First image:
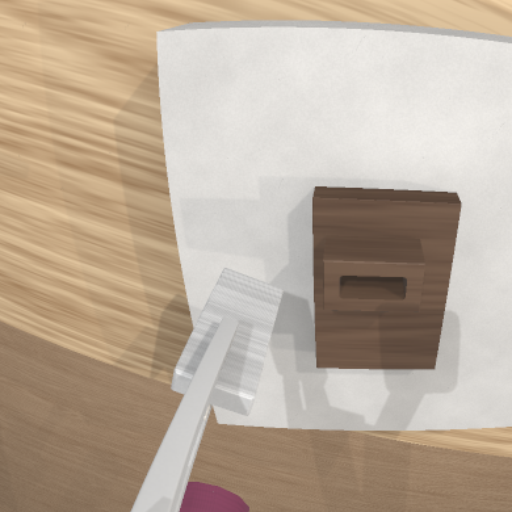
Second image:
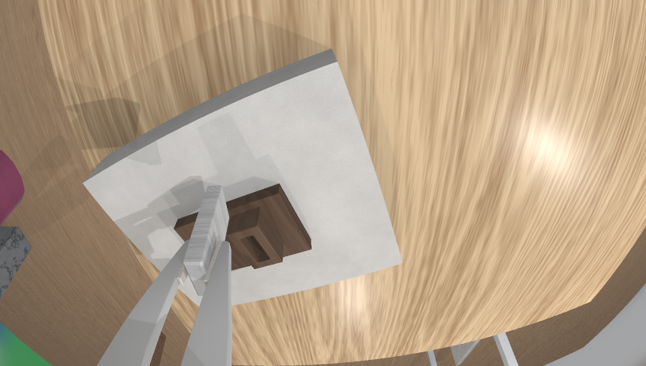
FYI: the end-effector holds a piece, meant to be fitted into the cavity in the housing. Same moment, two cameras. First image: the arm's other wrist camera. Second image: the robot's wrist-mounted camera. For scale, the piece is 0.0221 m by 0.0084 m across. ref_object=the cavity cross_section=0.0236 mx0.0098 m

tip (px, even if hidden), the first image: (251, 286)
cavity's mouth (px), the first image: (372, 288)
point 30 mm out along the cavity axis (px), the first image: (375, 345)
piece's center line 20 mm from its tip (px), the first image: (238, 319)
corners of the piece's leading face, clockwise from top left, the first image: (226, 268), (281, 288), (276, 303), (222, 283)
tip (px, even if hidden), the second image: (218, 201)
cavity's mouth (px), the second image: (255, 249)
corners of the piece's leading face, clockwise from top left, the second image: (209, 186), (221, 185), (228, 216), (216, 216)
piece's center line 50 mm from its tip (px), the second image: (201, 272)
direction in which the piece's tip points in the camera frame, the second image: [-0.11, -0.55, 0.83]
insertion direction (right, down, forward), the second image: [-0.06, -0.58, 0.81]
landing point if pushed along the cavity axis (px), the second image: (219, 199)
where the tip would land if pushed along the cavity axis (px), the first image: (252, 283)
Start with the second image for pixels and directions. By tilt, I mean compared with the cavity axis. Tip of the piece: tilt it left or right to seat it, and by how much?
Right by 2°
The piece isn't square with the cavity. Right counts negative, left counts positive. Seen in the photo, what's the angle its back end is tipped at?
-2°
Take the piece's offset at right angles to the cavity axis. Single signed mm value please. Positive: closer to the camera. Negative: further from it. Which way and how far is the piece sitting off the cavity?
33
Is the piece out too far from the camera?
No
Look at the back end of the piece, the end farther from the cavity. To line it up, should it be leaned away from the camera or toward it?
Away
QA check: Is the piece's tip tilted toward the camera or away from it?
The tip is tilted 3° away from the camera.
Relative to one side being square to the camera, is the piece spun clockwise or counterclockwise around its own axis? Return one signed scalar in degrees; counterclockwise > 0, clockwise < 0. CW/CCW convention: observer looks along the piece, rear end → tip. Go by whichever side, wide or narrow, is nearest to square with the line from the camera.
24
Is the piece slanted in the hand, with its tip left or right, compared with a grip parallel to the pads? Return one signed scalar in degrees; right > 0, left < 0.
-6
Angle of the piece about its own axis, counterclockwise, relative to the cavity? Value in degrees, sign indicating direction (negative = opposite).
-20
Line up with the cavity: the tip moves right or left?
right
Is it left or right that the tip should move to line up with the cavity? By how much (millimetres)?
right, 27 mm
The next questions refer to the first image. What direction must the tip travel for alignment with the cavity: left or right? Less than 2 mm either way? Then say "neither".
right
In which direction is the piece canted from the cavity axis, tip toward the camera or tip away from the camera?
away
